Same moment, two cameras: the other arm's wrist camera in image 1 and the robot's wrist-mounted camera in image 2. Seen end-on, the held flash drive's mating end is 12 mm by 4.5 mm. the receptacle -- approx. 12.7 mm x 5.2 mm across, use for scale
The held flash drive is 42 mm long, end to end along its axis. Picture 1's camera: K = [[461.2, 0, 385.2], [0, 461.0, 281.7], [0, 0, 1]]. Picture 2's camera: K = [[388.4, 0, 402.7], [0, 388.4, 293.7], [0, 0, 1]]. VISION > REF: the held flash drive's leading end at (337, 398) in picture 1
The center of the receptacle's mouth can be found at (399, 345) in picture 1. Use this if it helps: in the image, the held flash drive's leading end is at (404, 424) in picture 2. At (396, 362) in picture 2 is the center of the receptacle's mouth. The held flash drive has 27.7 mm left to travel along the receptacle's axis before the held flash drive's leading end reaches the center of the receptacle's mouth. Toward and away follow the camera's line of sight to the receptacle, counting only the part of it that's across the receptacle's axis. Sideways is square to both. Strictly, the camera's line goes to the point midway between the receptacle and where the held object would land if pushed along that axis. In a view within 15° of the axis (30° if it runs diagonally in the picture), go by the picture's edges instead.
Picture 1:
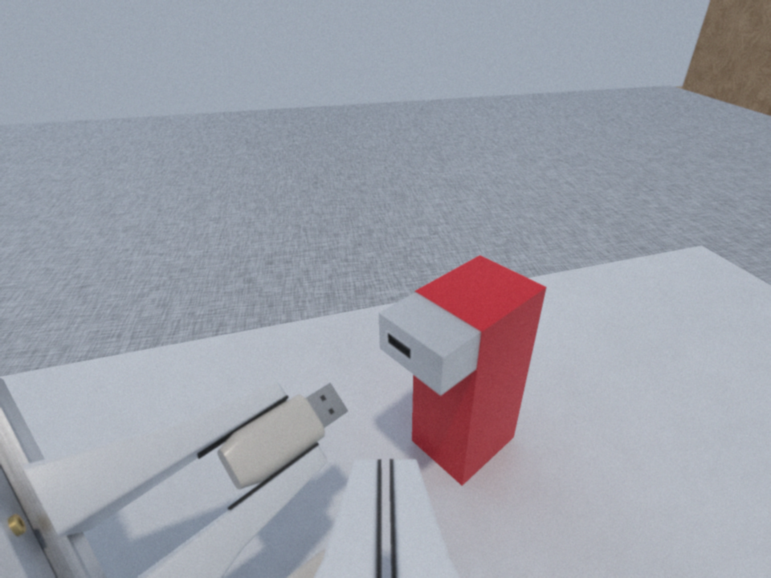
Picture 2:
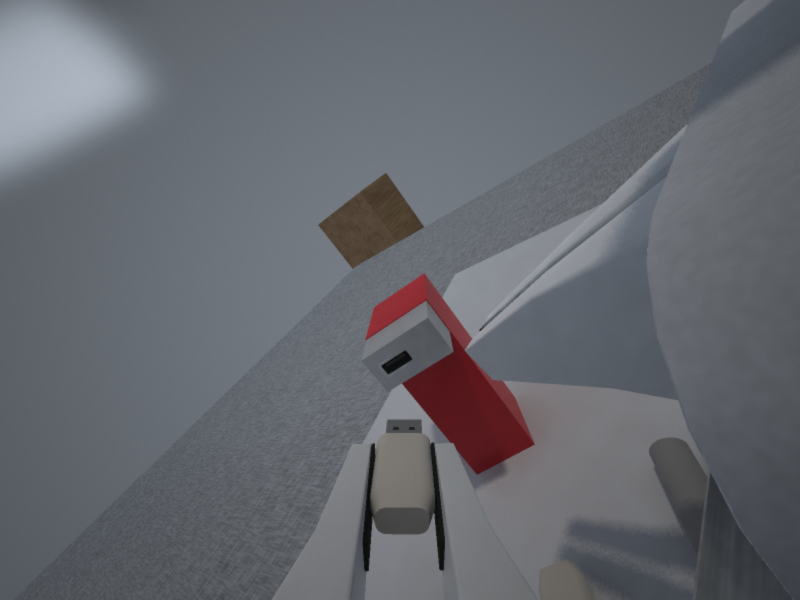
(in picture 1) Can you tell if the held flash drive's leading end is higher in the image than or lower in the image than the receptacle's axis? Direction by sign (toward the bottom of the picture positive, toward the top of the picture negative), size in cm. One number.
0.4
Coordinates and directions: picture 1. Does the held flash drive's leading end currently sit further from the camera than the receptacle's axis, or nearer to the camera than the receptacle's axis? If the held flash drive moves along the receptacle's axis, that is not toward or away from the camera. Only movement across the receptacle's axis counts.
Further
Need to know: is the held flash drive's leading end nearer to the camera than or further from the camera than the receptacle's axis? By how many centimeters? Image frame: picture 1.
Further, 0.9 cm
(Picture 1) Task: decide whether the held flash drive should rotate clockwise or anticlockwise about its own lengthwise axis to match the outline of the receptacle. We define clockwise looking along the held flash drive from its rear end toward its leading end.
Anticlockwise
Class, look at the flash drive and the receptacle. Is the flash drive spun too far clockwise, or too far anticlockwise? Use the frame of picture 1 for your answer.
clockwise
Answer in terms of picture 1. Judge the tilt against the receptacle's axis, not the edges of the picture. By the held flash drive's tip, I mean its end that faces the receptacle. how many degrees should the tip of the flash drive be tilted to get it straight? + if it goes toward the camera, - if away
+6°
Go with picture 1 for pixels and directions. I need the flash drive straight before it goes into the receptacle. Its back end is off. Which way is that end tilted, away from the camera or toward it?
Toward the camera.
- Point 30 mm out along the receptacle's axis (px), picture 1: (333, 386)
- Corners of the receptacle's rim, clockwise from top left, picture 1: (387, 332), (411, 349), (410, 359), (387, 342)
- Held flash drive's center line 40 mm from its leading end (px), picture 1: (236, 464)
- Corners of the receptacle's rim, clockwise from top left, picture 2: (380, 365), (405, 349), (413, 359), (388, 374)
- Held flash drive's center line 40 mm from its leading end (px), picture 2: (402, 513)
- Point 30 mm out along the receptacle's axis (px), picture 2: (393, 406)
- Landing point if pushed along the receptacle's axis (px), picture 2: (405, 381)
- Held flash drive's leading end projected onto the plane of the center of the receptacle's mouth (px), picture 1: (395, 361)
